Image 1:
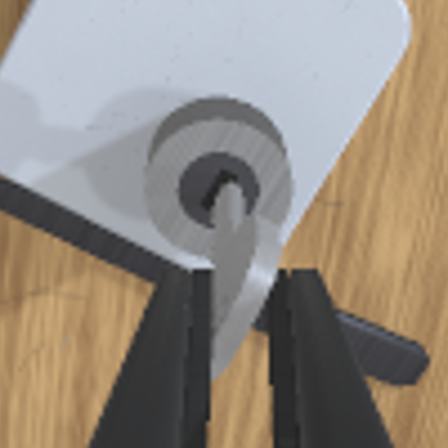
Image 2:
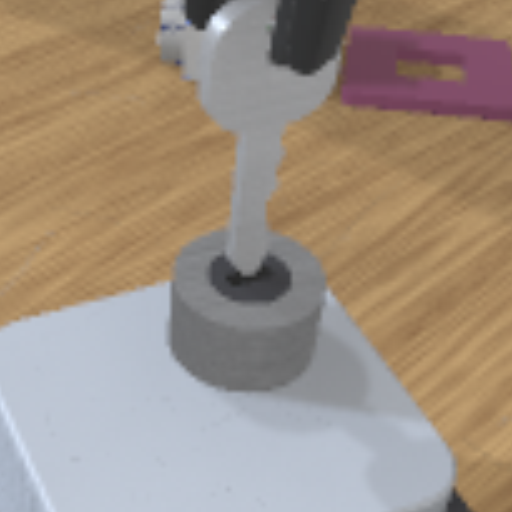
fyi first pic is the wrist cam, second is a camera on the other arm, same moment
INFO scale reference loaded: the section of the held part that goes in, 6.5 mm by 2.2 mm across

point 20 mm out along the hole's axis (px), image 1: (220, 240)
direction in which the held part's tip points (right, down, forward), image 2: [-0.04, 0.71, 0.70]
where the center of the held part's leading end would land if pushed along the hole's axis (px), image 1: (225, 195)
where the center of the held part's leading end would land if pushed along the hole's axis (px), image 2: (247, 270)
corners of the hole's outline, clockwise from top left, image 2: (224, 275), (266, 264), (275, 276), (232, 287)
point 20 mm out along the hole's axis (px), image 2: (262, 166)
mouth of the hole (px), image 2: (249, 276)
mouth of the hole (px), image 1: (218, 191)

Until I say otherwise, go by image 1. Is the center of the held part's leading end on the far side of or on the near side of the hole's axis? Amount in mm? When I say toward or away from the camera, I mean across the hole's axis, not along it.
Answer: 0.8 mm to the far side
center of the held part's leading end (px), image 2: (247, 269)

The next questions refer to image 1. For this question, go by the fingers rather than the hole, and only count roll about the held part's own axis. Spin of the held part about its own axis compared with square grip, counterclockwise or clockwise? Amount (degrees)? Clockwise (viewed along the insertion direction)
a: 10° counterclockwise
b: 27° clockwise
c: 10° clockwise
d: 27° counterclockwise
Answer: b
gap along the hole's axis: 0.1 mm
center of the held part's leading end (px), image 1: (225, 196)
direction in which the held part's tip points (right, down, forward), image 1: [-0.03, -0.42, 0.91]
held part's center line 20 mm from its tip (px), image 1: (228, 246)

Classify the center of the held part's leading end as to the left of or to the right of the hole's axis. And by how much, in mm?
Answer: 1.0 mm right

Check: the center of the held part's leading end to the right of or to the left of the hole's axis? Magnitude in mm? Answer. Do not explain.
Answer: 1.0 mm right

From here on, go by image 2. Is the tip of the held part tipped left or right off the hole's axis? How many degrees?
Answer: 0°
